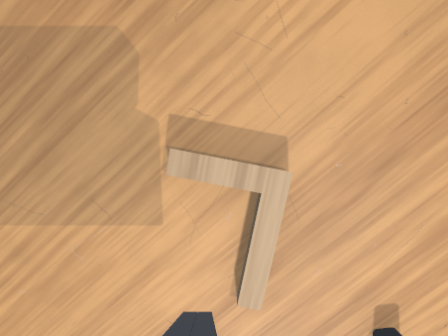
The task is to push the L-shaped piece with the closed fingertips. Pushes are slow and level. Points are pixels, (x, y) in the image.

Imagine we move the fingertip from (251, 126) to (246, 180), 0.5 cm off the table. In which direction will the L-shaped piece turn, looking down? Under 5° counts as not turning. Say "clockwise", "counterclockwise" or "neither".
neither
